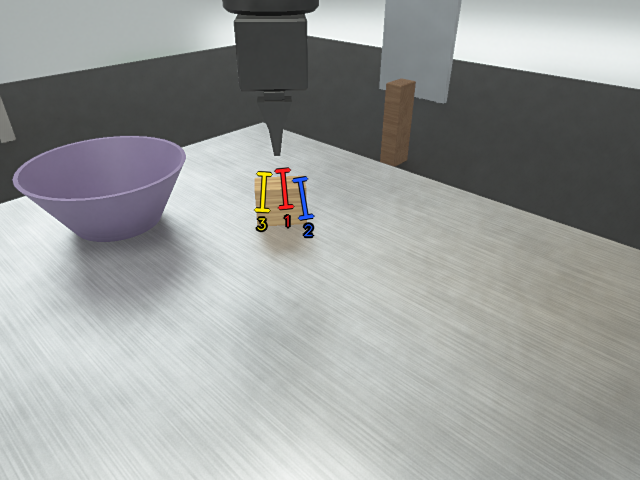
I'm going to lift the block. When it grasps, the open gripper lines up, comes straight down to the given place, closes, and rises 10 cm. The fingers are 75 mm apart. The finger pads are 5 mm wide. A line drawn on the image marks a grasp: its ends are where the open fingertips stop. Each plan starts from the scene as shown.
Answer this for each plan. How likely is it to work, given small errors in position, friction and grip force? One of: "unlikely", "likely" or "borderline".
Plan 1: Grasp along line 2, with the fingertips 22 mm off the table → likely
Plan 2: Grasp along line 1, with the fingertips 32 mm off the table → likely
